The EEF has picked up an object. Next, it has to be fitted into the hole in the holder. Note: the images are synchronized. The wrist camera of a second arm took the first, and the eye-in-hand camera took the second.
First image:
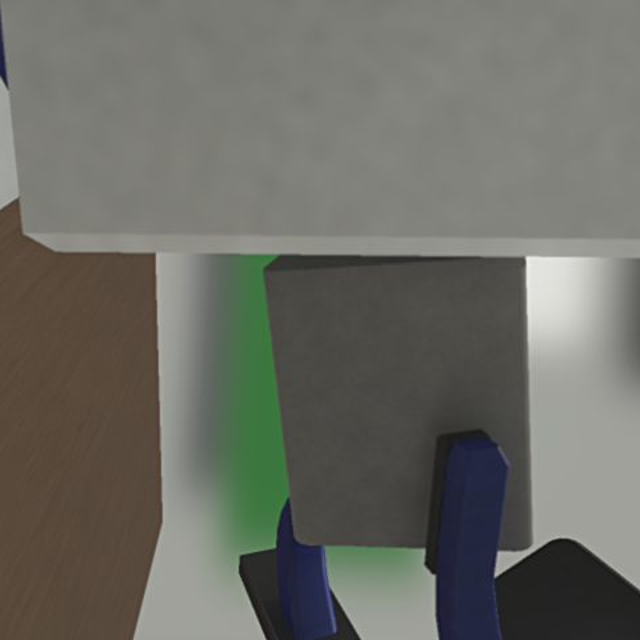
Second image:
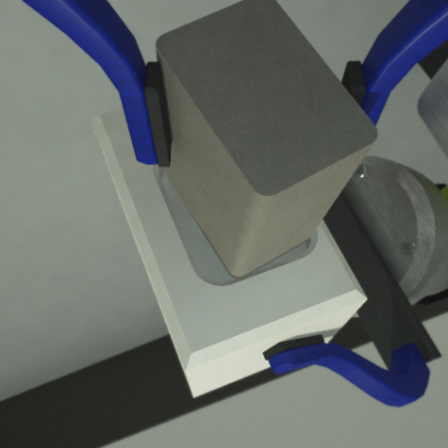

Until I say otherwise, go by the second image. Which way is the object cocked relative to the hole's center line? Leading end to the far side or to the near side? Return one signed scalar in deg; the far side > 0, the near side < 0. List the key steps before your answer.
Leading end at (237, 203)
30 mm back along its center line: (256, 124)
If it were straight, that would be at (246, 110)
The difference has a component of 12.6 px to the near side
At about 4.51 px/mm, that's 12.6 / 4.51 = 2.8 mm
Its back end leans asin(2.8 / 30) = 5° that way, so its leading end points to the far side
Answer: 5

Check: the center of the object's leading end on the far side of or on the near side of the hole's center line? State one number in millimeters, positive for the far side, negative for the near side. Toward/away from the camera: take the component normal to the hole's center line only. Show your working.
The second image: leading end at (237, 203), hole at (232, 199)
The first image: leading end at (392, 247), hole at (372, 232)
Let g be the gap along the axis, d the offset away from the second image's camera, and s the offset to the right in the second image
s ≈ 1.4 mm
In the second image it looks -0.9 mm out along the axis: 0.54 g + 0.84 d - 0.01 s = -0.9
In the first image it looks 2.0 mm out along the axis: 0.99 g + 0.08 d + 0.13 s = 2.0
Solving: g = 2.0 mm, d = -2.4 mm
Answer: -2.4

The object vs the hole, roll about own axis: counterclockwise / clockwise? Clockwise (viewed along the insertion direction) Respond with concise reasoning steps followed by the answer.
Across its leading end, its midline runs from (197, 224) to (276, 183)
Matched to the hole, that would run from (194, 218) to (280, 189)
So it's rolled about 10° counterclockwise
Answer: counterclockwise

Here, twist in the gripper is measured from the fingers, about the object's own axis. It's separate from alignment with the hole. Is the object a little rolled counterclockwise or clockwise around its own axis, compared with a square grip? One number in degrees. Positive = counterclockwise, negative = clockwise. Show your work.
Across its leading end, its midline runs from (197, 224) to (276, 183)
Square in the fingers, that would run from (190, 202) to (284, 204)
So it's rolled about 31° counterclockwise
Answer: 31

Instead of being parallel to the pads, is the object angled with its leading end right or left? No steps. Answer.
left

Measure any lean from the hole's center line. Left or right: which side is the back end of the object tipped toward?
Right

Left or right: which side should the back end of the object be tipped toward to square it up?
Left
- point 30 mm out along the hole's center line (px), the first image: (365, 433)
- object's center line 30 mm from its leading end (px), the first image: (406, 447)
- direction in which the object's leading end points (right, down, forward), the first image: [-0.11, -0.97, -0.22]
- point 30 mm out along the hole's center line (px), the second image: (238, 107)
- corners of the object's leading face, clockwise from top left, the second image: (163, 170), (241, 132), (314, 237), (234, 282)
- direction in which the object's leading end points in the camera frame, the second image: [-0.06, 0.29, 0.96]
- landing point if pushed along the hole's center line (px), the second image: (237, 208)
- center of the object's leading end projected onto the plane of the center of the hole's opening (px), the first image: (392, 233)
